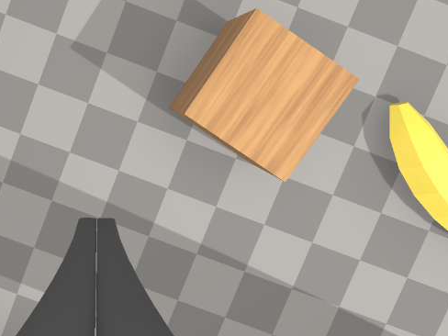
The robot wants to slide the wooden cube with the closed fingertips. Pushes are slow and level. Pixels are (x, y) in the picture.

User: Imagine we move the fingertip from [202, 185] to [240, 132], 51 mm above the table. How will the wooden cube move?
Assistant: It slides along with almost no turn.
